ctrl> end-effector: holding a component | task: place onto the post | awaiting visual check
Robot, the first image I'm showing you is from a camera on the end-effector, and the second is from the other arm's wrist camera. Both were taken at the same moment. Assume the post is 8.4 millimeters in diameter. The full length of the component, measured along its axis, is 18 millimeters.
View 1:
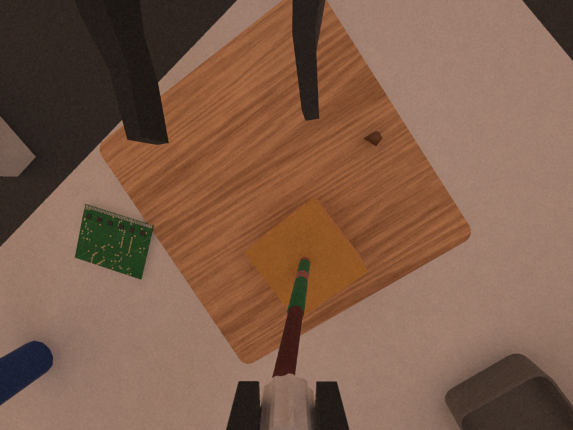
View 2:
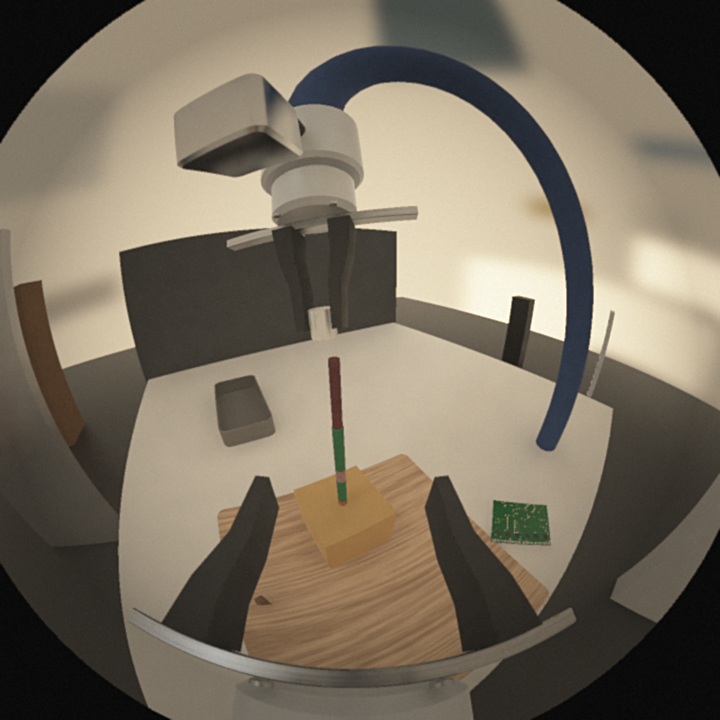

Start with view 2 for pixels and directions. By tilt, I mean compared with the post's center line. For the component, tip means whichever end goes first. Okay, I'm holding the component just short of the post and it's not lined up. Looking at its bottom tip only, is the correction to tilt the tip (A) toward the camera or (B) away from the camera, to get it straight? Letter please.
B

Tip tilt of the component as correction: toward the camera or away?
As correction, the tip should be tilted 5° away from the camera.

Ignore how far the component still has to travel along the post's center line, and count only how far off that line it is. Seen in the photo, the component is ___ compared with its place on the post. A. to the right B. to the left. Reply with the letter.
B

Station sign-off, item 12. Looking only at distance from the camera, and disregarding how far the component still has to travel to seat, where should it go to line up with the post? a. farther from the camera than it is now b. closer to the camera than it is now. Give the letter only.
a

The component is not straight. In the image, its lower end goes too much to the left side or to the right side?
right

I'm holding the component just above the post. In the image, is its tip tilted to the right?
Yes

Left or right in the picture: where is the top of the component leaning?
Left
